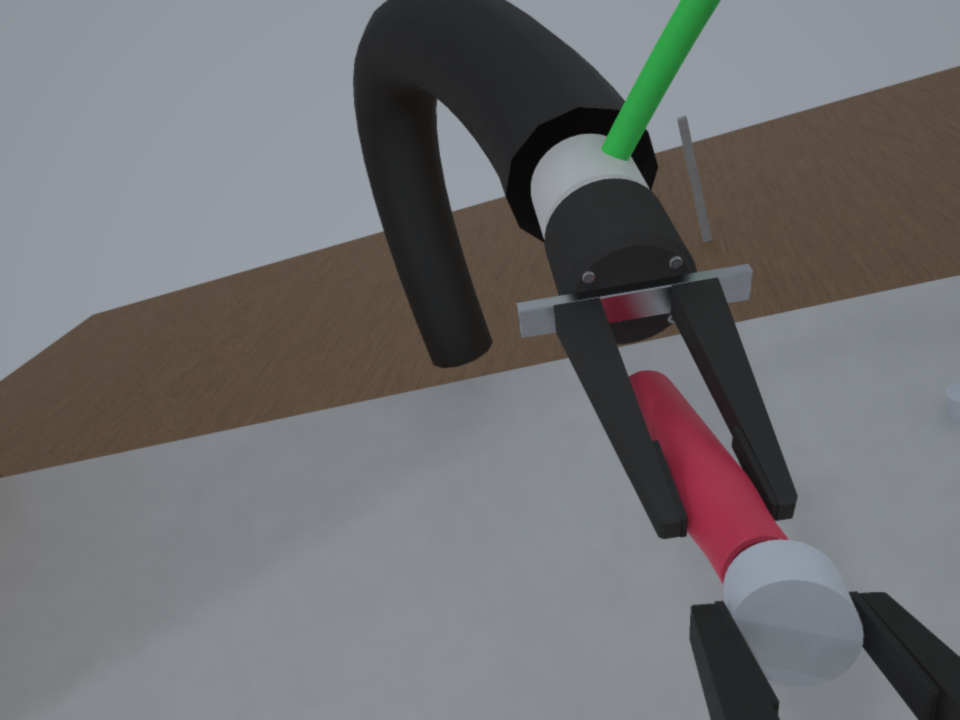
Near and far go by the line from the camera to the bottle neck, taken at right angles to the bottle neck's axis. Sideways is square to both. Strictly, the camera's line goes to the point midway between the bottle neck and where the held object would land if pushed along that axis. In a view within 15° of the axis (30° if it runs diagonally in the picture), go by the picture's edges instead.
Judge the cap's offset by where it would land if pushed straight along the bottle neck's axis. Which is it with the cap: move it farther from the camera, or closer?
Move it farther from the camera, 3 mm.
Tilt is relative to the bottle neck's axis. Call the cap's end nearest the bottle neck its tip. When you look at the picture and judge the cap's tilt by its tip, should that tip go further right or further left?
The tip should go further left.
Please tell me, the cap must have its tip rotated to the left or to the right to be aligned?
To the left.
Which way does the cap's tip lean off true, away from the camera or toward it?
Away
